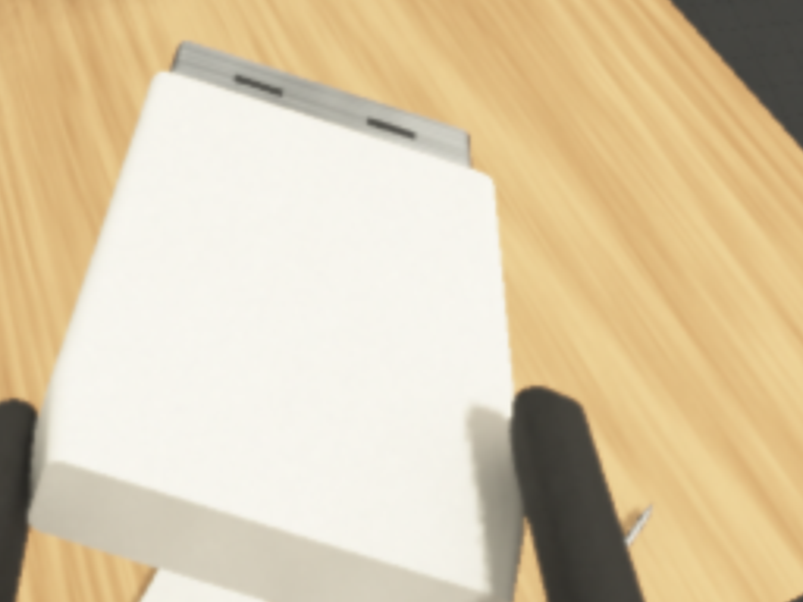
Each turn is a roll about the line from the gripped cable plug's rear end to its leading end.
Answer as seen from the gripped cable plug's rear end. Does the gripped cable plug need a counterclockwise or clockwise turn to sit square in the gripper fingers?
counterclockwise
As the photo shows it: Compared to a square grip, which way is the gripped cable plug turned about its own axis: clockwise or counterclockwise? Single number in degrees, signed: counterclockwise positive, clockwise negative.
-18.4
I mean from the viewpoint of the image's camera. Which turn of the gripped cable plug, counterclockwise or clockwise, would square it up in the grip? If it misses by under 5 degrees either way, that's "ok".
counterclockwise
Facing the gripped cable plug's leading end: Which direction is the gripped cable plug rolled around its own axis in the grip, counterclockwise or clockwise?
counterclockwise
